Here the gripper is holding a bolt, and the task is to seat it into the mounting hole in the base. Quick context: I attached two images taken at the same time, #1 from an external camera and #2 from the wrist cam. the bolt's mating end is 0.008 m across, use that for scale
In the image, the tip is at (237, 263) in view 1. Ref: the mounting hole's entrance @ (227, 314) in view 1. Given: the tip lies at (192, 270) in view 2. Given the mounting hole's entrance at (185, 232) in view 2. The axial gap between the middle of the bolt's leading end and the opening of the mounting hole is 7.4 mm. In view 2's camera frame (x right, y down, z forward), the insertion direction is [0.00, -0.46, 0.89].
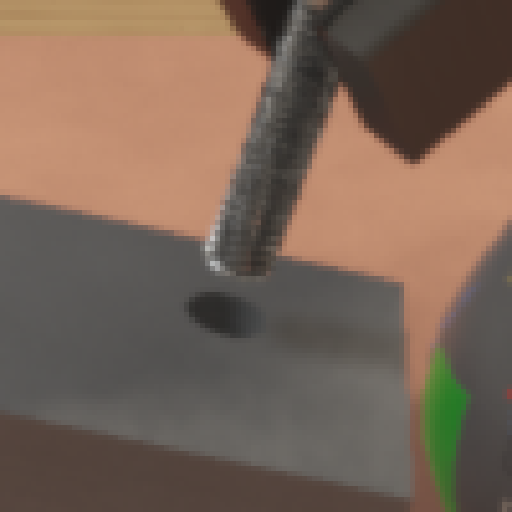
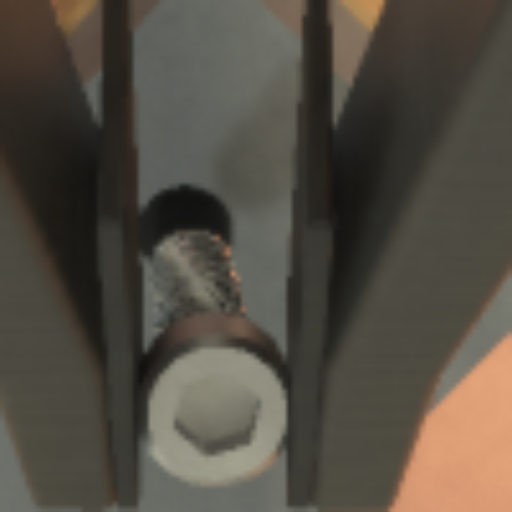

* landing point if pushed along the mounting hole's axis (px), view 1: (221, 320)

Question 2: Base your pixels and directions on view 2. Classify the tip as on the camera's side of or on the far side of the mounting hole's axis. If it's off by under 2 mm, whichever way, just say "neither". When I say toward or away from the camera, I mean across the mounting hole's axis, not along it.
neither

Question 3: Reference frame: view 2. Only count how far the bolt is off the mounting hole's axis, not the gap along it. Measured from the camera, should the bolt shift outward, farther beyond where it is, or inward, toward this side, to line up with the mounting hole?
Inward
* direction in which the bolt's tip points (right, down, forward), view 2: [-0.06, -0.43, 0.90]
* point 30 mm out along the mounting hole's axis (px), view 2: (181, 333)

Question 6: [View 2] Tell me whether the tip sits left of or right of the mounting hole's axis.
right

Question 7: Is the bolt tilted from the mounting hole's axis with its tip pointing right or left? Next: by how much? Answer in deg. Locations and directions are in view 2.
left, 3 degrees
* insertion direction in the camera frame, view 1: [-0.23, 0.82, 0.52]
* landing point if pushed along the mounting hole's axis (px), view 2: (193, 247)
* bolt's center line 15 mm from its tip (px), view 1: (278, 149)
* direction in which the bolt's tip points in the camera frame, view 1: [-0.29, 0.79, 0.53]

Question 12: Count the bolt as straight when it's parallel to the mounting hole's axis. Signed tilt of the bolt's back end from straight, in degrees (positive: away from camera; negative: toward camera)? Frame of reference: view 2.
-2°

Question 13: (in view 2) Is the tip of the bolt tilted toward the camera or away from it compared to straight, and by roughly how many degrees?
Away from the camera, 2°
